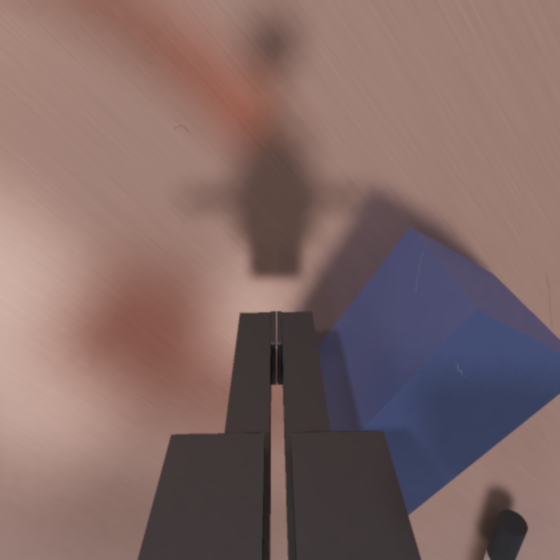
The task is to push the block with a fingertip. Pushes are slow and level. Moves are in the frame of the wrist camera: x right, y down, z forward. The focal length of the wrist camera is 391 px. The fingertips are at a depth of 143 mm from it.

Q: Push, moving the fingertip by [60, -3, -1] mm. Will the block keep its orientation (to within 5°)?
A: No

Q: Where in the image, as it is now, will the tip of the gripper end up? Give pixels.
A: [441, 322]

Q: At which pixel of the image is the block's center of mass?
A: [398, 381]
